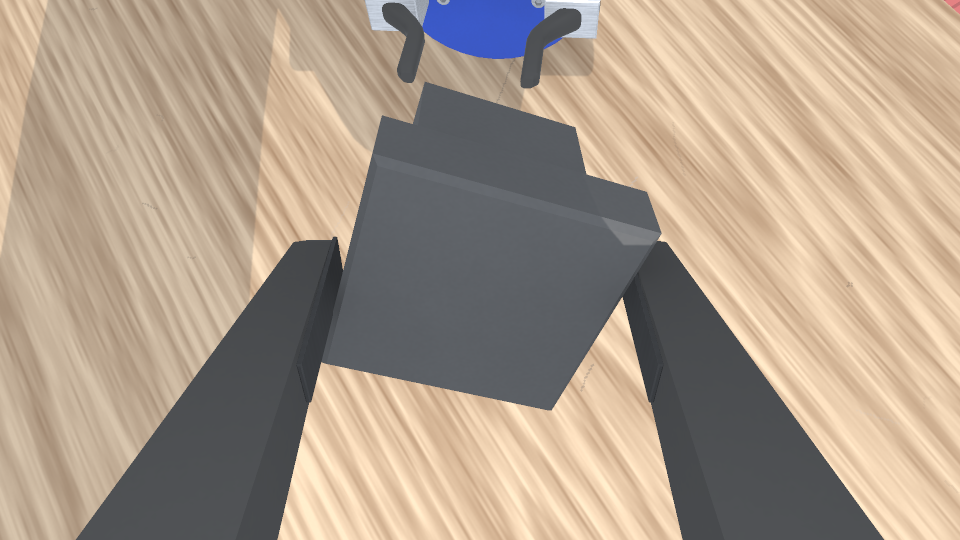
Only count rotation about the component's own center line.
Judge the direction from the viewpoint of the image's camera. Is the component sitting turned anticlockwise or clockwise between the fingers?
clockwise

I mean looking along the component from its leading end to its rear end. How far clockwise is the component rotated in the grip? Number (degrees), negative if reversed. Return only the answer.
-18

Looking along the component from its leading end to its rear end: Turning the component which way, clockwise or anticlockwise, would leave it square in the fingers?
clockwise

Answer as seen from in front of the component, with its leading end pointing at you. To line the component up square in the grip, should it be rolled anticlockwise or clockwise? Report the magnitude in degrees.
18 degrees clockwise
